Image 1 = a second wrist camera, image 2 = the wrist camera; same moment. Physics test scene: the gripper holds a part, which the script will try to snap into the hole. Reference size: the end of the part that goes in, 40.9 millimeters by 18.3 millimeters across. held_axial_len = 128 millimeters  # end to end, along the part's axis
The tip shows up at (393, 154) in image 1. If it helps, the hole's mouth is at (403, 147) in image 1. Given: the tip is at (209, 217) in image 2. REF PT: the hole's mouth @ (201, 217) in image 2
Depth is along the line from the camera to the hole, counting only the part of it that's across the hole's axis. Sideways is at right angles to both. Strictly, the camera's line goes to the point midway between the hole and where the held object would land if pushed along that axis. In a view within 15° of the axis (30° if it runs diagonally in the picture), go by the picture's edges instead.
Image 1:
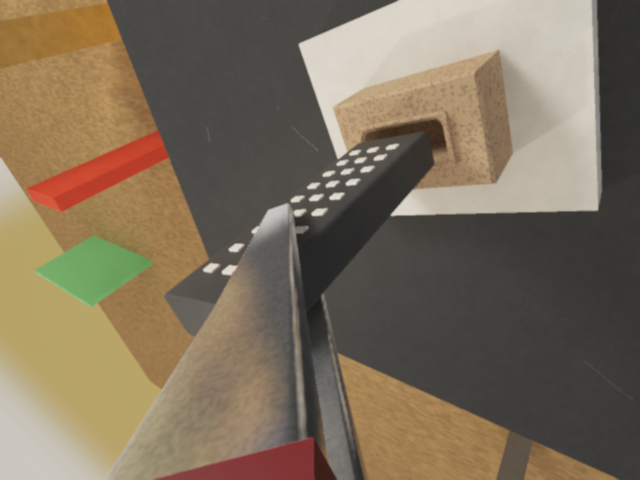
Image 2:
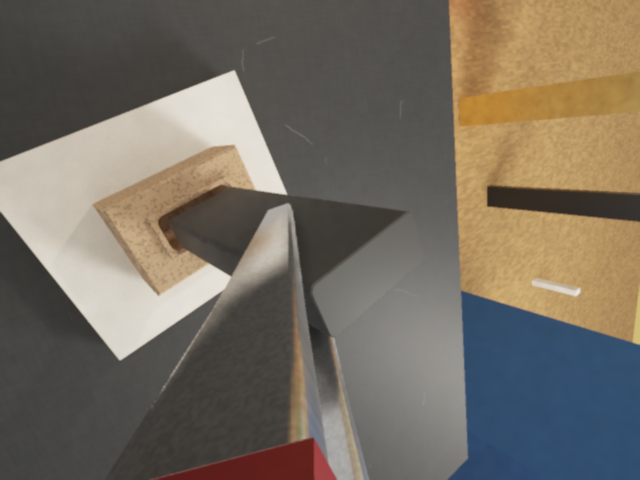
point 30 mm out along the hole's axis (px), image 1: (376, 172)
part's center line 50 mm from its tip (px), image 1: (343, 200)
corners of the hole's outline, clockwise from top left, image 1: (361, 134), (439, 119), (448, 161), (372, 170)
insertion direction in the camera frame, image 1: [0.55, -0.54, 0.63]
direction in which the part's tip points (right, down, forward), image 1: [0.55, -0.54, 0.64]
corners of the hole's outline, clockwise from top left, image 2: (155, 220), (226, 181), (242, 214), (176, 254)
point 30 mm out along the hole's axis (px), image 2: (222, 224)
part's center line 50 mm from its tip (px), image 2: (250, 230)
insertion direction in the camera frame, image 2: [-0.59, -0.16, 0.79]
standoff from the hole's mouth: 8.2 mm
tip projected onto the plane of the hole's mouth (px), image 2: (204, 215)
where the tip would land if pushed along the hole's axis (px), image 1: (400, 148)

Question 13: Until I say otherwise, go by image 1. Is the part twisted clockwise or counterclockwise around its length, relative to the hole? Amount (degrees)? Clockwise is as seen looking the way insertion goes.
0 degrees

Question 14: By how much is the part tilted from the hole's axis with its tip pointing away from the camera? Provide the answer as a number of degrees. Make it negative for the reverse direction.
0

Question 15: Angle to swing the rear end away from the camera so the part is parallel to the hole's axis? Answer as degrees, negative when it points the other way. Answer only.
0

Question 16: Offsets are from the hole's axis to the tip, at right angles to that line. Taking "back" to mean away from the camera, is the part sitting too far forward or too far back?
too far back

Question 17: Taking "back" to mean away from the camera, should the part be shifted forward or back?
forward
